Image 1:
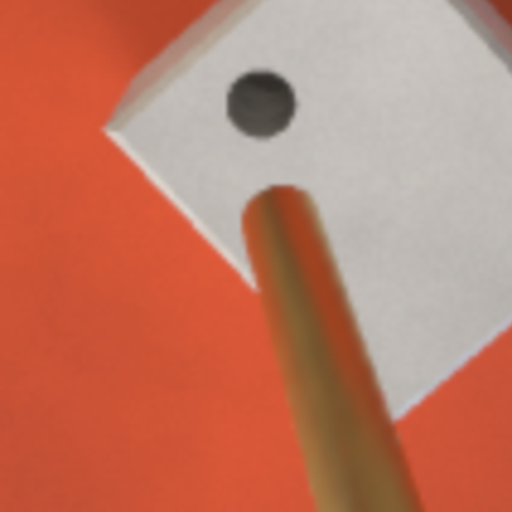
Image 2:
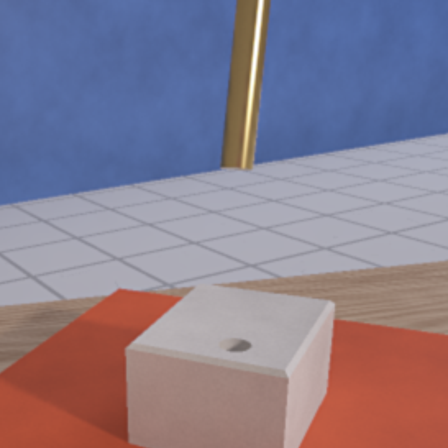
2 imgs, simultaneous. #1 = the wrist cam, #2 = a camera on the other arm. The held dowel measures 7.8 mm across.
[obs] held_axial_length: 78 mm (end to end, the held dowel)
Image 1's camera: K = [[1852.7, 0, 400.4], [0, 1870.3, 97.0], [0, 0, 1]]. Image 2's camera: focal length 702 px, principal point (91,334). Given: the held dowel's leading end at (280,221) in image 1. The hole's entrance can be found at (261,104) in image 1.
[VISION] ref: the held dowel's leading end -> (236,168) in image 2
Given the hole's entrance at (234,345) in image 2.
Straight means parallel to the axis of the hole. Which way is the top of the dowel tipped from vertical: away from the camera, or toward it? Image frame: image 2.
away

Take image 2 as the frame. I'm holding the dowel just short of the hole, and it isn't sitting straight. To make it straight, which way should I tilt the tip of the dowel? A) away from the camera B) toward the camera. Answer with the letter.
A

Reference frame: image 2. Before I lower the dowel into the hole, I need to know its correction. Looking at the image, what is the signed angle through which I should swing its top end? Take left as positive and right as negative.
4°

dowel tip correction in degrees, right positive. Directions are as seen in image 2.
4

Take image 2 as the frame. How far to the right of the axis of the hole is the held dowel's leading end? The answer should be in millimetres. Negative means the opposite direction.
-1

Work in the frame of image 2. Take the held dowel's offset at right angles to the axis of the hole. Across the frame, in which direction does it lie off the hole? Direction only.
left

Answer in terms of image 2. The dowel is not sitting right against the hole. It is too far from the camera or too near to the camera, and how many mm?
Too far from the camera, by 5 mm.

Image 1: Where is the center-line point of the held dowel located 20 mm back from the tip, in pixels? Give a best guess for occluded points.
(313,327)

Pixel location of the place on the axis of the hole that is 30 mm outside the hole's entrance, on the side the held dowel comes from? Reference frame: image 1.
(243,170)

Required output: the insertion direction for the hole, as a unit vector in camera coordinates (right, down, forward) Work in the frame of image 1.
[-0.01, -0.22, 0.97]

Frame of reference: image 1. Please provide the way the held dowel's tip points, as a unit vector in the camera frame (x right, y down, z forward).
[-0.20, -0.40, 0.89]

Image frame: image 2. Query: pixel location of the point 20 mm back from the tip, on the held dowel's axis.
(245,81)

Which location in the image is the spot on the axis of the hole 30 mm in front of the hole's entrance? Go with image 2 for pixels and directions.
(239,231)

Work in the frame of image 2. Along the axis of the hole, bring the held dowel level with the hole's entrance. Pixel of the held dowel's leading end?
(230,337)

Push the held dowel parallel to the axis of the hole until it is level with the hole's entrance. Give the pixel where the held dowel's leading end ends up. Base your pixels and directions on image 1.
(299,114)

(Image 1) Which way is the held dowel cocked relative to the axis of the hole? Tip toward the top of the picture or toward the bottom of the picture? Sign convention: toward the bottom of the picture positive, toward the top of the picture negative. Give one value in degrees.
-11

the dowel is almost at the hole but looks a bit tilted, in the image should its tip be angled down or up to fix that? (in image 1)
its tip should be angled down.
